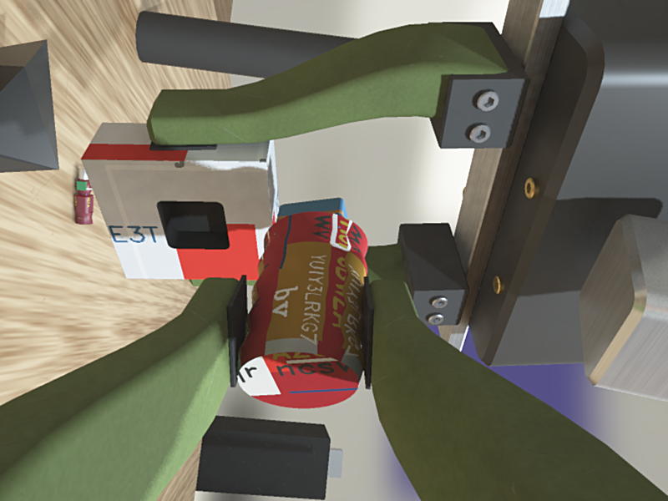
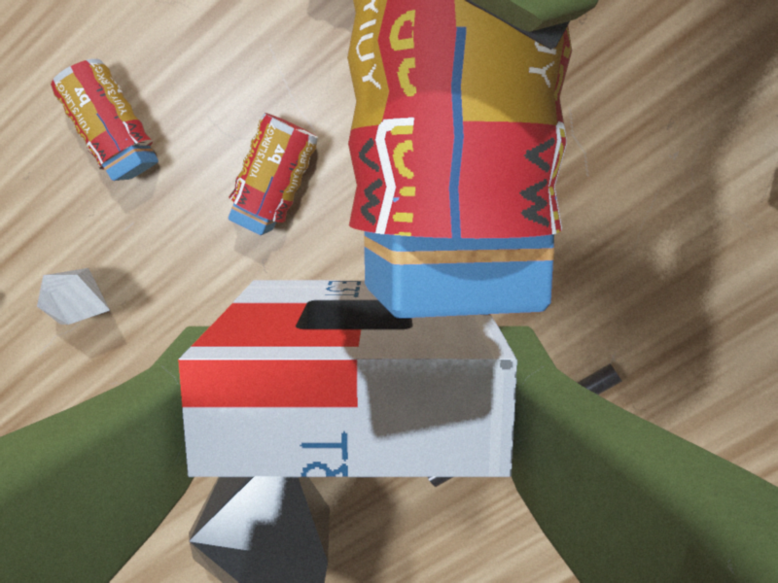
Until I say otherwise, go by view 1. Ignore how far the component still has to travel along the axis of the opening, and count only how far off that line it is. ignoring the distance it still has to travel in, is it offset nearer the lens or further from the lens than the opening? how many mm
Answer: nearer the lens, 17.7 mm
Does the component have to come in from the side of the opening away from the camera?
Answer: No
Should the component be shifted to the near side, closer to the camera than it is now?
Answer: No
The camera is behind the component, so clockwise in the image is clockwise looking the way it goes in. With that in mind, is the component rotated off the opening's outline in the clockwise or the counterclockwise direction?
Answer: It's rotated off in the counterclockwise direction.
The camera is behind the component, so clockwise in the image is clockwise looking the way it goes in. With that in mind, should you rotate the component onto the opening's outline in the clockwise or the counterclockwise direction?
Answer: Rotate it in the clockwise direction.
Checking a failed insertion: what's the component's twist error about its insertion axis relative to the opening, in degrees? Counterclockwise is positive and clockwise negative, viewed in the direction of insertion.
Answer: 12.4°
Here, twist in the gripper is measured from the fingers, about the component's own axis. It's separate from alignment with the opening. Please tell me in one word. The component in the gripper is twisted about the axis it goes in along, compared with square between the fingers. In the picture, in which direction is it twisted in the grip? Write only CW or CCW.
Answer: CCW
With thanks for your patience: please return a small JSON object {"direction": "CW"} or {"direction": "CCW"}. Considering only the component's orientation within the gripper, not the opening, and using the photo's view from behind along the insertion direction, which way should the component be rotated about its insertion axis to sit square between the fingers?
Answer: {"direction": "CW"}
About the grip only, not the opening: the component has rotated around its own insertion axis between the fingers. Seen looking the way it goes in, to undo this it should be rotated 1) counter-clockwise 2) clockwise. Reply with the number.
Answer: 2
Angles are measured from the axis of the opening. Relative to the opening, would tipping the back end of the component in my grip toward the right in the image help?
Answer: Yes
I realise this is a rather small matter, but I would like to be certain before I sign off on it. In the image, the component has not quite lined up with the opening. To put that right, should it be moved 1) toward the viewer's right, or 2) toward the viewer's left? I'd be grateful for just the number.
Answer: 2
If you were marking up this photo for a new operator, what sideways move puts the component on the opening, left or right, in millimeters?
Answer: Left, 29.4 mm
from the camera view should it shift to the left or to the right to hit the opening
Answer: to the left
